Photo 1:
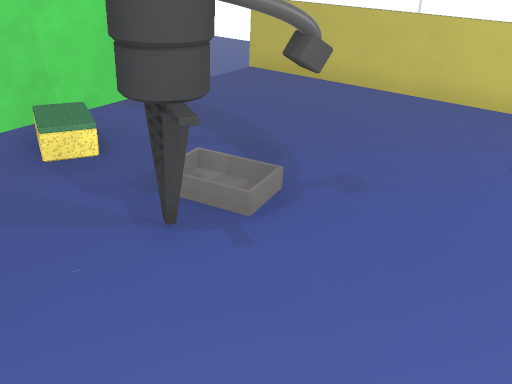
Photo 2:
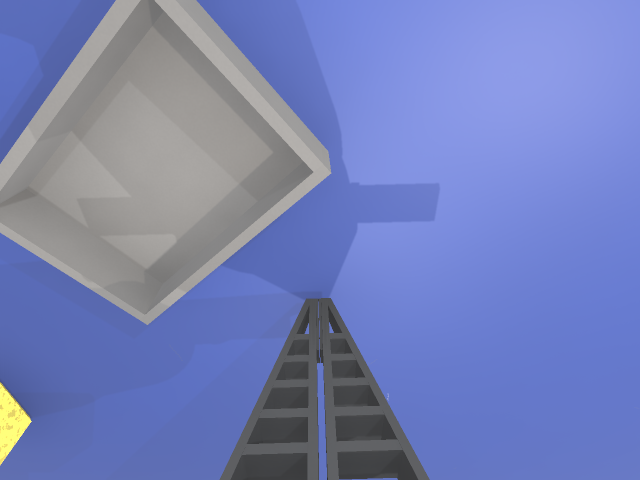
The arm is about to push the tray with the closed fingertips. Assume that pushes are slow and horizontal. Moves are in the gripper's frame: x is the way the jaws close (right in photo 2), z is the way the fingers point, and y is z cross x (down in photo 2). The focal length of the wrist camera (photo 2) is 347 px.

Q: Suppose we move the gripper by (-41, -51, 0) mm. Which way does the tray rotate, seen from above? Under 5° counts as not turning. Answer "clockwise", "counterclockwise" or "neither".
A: neither
